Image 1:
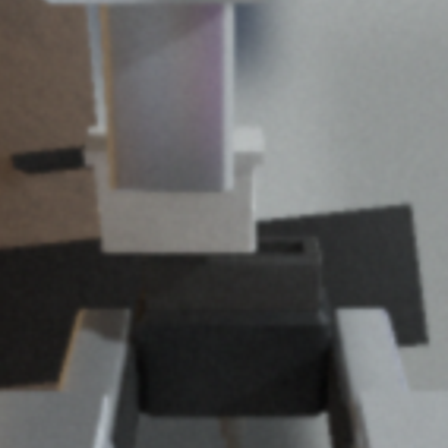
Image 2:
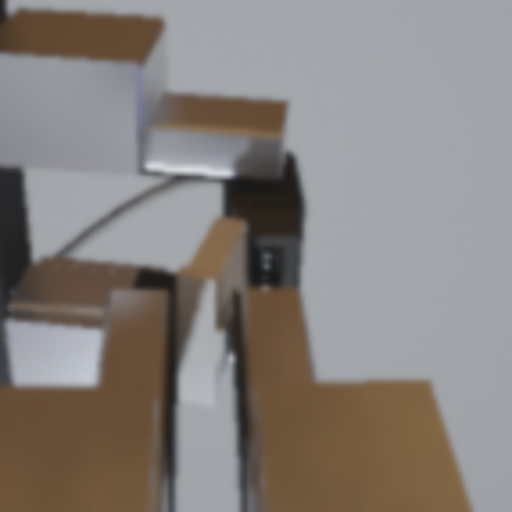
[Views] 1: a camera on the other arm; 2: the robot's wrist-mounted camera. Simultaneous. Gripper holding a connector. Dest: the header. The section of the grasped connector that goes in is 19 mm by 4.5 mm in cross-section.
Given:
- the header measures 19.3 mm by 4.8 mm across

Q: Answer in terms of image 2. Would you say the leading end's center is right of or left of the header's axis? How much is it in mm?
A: 5 mm left
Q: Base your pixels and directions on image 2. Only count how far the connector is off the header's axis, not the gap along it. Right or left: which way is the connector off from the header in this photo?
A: It's off to the left.
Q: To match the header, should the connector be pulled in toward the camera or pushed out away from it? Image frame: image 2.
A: Pushed out
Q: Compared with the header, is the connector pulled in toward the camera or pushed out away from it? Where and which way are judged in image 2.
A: Pulled in
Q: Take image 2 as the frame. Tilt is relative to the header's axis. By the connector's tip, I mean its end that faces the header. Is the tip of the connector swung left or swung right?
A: It's swung right.
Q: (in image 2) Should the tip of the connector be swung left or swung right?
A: It should be swung left.
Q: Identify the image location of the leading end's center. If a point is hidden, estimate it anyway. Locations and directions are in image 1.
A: (179, 242)
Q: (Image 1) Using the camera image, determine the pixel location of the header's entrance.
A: (232, 247)
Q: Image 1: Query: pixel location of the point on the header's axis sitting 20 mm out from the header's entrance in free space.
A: (232, 102)
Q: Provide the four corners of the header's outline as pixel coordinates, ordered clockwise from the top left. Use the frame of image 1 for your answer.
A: (163, 240), (302, 241), (304, 254), (160, 254)
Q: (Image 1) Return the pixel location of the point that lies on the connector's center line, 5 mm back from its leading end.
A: (177, 211)
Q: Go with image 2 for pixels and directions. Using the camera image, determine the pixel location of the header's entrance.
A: (265, 300)
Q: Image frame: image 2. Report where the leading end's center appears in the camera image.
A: (230, 274)
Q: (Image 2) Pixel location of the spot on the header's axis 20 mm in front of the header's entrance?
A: (276, 394)
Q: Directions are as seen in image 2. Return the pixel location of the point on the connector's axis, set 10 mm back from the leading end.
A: (209, 316)
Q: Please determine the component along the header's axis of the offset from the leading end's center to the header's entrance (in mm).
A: 3
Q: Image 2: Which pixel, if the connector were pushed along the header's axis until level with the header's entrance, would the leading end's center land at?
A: (229, 262)
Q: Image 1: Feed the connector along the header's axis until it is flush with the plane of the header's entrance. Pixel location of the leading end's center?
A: (179, 264)
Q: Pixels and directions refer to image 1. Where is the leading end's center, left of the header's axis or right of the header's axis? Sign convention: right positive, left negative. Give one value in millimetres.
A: -7
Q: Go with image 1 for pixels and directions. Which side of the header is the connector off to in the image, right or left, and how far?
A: Left, 7 mm
